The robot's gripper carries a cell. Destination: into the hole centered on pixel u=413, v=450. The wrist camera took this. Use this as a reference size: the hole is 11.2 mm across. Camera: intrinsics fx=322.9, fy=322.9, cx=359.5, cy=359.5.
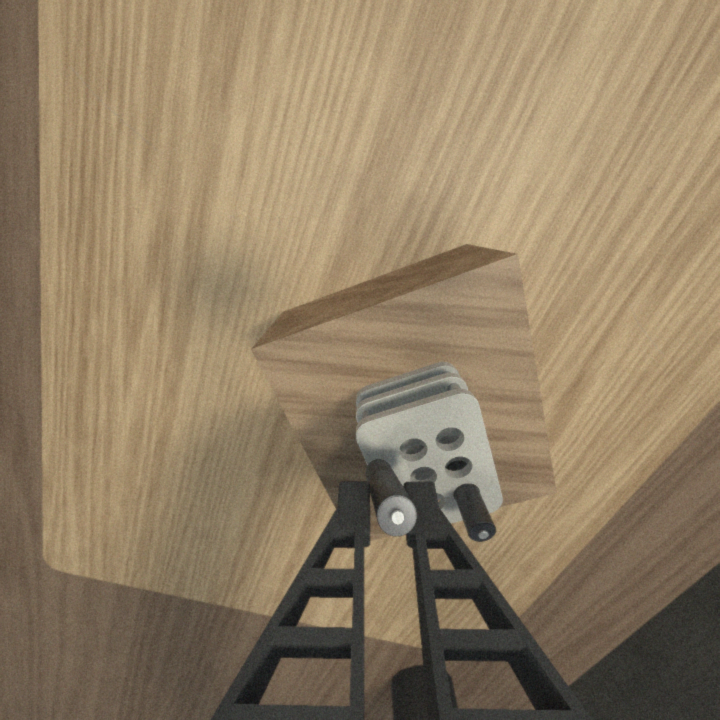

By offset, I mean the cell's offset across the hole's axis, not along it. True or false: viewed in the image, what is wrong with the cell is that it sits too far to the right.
False

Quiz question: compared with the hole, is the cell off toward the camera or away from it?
Away from it

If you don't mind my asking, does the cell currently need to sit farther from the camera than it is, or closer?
closer

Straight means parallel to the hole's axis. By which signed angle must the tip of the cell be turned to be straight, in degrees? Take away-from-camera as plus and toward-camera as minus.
-28°

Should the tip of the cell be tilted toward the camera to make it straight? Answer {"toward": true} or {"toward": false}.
{"toward": true}

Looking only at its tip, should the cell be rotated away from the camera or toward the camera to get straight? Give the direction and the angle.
Toward the camera, 28°

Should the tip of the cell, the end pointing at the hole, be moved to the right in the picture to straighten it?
Yes

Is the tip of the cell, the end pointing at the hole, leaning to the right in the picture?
No
